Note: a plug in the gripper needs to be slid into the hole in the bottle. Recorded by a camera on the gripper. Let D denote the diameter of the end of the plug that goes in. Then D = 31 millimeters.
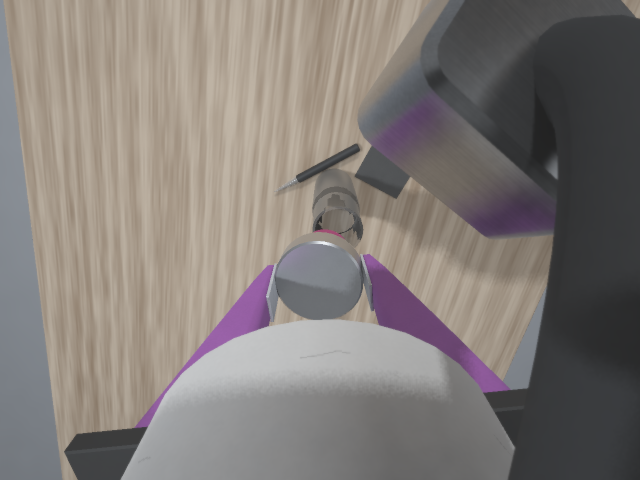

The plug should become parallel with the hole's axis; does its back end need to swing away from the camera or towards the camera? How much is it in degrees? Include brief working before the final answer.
If it were straight, the plug would be seen about 24° from end-on
It's seen about 23° from end-on
Its back end leans 24 - 23 = 1° towards the camera, so its leading end points away from the camera
Final answer: away, 1 deg

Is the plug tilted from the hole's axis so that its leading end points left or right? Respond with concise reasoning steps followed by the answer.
Leading end at (325, 252)
30 mm back along its center line: (320, 275)
If it were straight, that would be at (325, 275)
The difference has a component of 5.1 px left
At about 1.97 px/mm, that's 5.1 / 1.97 = 2.6 mm
Its back end leans asin(2.6 / 30) = 5° that way, so its leading end points right
Final answer: right

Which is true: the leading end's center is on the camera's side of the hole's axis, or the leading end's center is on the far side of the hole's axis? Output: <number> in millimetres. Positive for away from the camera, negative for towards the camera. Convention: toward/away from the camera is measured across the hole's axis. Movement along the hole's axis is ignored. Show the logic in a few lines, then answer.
Leading end at (325, 252), hole at (337, 230)
Gap along the axis ≈ 42.7 mm
Pushed straight in, it lands at (325, 227)
Its miss has a component of 3.9 px towards the camera
Scale that way ≈ 1.36 px/mm
Offset = 3.9 / 1.36 = 2.9 mm
Final answer: -2.9

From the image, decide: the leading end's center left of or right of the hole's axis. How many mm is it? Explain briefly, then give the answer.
Leading end at (325, 252), hole at (337, 230)
Gap along the axis ≈ 42.7 mm
Pushed straight in, it lands at (325, 227)
Its miss has a component of 12.3 px left
Scale that way ≈ 1.44 px/mm
Offset = 12.3 / 1.44 = 8.5 mm
Final answer: left, 8.5 mm
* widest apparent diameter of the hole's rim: 46 px
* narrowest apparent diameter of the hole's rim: 43 px
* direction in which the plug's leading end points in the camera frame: [0.10, -0.35, 0.93]
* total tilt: 5 deg
